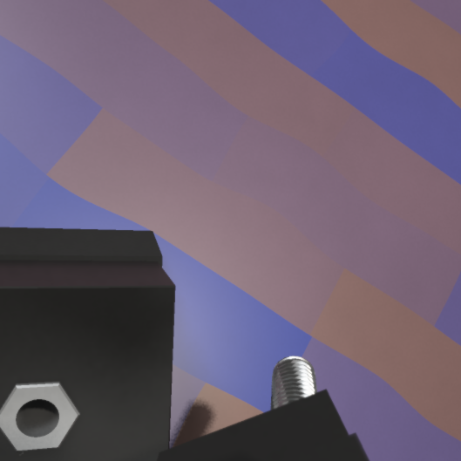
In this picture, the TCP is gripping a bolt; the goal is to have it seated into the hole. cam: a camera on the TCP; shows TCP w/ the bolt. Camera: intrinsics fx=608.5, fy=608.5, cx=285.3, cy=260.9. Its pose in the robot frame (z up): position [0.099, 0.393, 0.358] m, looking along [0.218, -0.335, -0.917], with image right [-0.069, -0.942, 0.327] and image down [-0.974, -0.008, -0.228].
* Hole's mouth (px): (37, 418)
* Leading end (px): (293, 373)
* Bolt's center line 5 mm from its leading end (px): (294, 388)
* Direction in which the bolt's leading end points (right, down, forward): [0.00, -0.35, 0.94]
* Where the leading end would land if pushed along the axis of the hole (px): (253, 332)
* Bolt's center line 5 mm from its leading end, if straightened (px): (303, 383)

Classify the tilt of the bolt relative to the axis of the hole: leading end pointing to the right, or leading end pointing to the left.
Right

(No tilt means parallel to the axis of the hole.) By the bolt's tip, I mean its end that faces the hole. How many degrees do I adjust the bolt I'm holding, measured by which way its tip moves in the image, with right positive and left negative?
-21°

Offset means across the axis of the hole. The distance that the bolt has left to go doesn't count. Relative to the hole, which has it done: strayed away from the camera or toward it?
toward

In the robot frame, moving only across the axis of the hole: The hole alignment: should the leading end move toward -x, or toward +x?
-x

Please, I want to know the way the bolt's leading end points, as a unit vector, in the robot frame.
[0.55, -0.31, -0.78]

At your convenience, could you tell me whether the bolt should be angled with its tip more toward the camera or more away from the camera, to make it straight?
Away

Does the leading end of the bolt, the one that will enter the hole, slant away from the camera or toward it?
toward

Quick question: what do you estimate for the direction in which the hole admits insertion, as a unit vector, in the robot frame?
[0.40, 0.00, -0.92]
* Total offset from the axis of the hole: 47.6 mm
